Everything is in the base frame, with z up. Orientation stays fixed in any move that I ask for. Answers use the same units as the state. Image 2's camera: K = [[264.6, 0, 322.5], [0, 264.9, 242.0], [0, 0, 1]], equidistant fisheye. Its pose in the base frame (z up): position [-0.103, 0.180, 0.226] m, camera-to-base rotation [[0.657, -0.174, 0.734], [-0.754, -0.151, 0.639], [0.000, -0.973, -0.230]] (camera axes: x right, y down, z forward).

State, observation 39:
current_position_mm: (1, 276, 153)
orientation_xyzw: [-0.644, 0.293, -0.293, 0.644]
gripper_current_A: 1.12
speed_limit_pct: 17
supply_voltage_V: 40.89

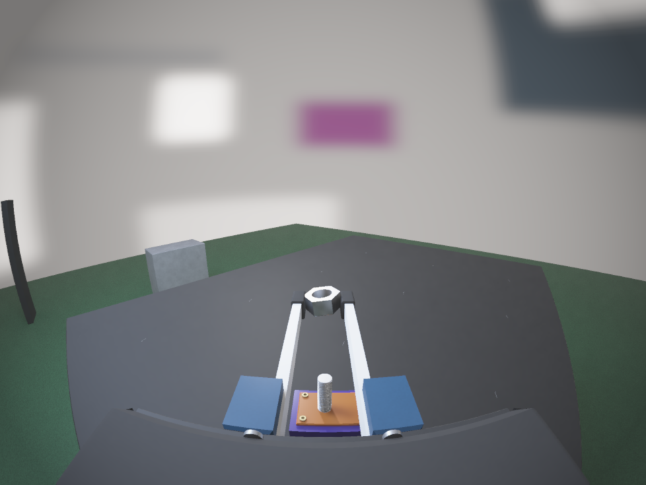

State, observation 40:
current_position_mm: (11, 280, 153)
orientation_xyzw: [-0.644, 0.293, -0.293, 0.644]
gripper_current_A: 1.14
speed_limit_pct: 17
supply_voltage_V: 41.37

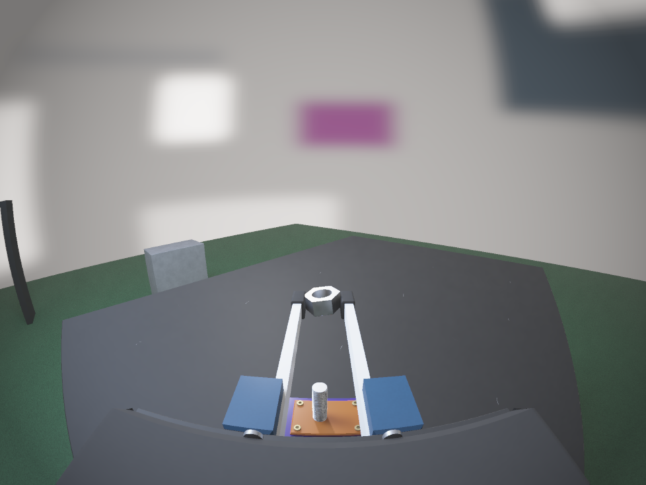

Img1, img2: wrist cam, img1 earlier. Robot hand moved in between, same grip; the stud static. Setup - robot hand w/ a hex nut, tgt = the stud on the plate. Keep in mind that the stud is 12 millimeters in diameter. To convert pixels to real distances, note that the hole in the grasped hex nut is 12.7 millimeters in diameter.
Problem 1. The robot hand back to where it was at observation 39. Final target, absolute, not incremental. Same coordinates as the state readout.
(1, 276, 153)
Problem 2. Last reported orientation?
[-0.644, 0.293, -0.293, 0.644]
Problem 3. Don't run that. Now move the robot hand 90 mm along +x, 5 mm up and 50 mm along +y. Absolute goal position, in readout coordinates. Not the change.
(101, 330, 158)
